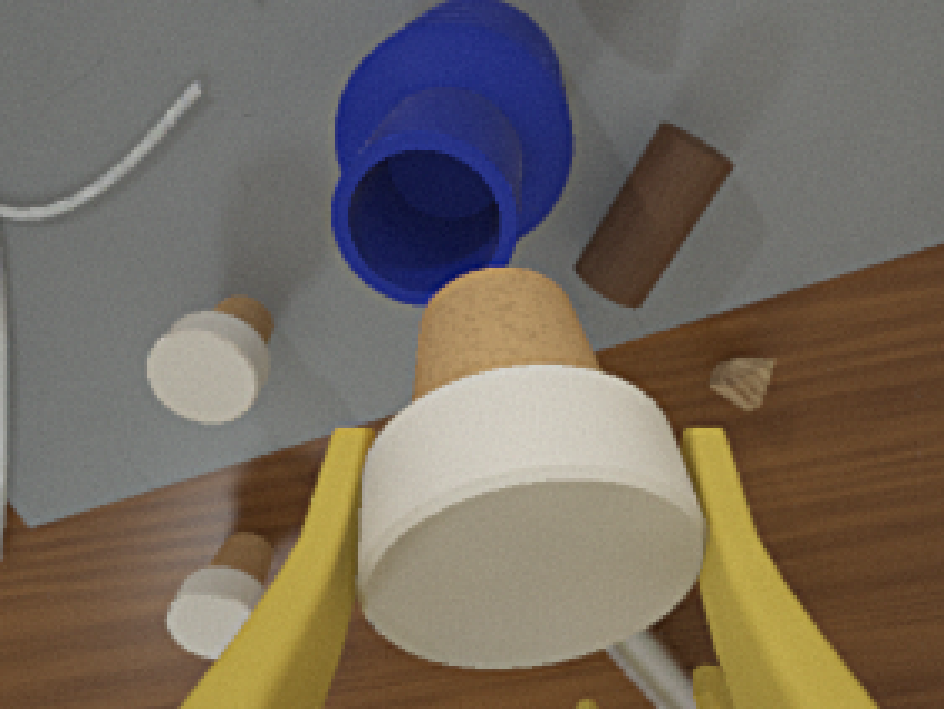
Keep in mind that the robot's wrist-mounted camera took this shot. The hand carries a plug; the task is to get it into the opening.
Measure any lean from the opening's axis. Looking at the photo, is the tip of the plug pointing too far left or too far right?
It's pointing too far left.
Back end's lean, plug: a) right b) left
a
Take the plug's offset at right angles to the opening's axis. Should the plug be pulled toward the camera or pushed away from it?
pulled
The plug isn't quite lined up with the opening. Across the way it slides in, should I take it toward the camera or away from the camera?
toward
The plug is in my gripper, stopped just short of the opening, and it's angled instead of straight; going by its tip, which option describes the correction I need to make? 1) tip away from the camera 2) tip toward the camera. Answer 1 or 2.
1
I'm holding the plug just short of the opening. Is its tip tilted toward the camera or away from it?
Toward the camera.
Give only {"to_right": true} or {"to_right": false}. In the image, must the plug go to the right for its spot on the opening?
{"to_right": false}
